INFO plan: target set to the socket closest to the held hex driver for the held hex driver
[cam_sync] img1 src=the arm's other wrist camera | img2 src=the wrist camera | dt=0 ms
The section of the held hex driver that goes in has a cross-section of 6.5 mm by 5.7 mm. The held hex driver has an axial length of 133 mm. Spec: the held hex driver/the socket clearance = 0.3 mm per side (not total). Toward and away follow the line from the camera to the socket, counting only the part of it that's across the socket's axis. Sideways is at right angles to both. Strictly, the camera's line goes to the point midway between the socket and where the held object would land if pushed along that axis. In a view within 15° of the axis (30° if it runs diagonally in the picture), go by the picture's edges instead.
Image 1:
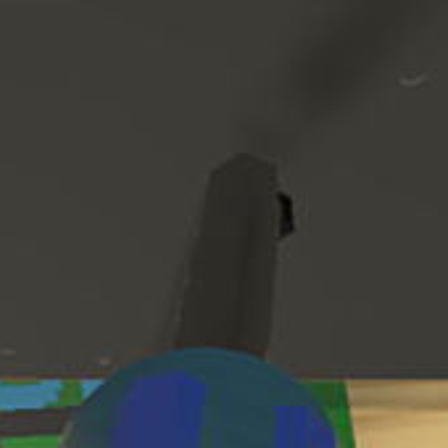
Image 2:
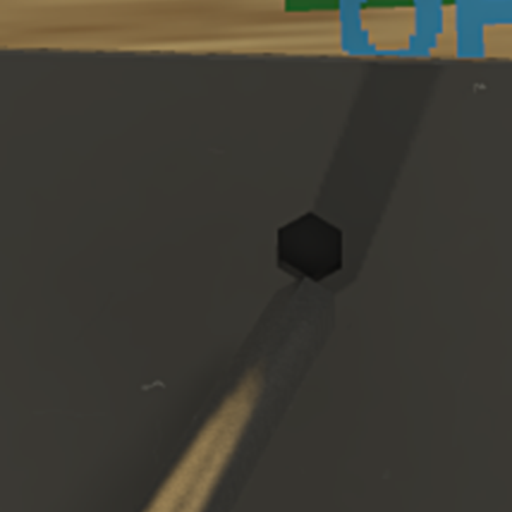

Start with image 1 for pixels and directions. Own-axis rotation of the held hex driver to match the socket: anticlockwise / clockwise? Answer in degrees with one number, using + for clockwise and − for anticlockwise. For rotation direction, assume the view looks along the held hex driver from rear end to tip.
0

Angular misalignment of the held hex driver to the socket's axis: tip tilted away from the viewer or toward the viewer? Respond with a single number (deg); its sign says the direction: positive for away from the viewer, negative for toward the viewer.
17

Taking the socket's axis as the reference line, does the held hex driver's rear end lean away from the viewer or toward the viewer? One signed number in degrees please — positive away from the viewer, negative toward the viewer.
-17

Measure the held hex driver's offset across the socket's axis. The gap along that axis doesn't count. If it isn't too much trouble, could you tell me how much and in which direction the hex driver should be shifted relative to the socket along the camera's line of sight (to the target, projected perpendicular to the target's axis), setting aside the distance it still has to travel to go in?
4.6 mm away from the camera

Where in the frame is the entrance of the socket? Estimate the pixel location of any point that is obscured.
[258, 214]

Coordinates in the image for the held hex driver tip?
[245, 185]

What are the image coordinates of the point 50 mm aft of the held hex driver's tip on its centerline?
[220, 349]

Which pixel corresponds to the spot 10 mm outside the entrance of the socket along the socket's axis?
[235, 266]

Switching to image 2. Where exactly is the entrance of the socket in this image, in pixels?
[309, 249]

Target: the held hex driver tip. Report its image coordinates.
[306, 307]

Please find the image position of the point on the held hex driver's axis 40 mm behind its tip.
[199, 485]

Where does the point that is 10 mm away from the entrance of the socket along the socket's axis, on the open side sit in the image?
[307, 261]

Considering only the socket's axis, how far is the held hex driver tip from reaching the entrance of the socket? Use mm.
4.1 mm

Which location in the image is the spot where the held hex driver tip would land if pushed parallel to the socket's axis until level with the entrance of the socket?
[307, 301]

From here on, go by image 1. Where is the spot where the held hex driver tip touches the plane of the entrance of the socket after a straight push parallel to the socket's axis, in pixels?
[254, 165]

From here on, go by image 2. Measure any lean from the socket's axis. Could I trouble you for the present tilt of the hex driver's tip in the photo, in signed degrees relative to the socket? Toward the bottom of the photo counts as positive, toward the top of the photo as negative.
-13°

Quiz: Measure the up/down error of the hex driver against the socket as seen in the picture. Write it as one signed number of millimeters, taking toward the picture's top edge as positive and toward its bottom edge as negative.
-5.1 mm

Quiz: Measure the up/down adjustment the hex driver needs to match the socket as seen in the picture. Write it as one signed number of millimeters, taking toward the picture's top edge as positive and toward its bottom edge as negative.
+5.1 mm

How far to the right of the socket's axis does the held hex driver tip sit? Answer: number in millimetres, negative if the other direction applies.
-0.2
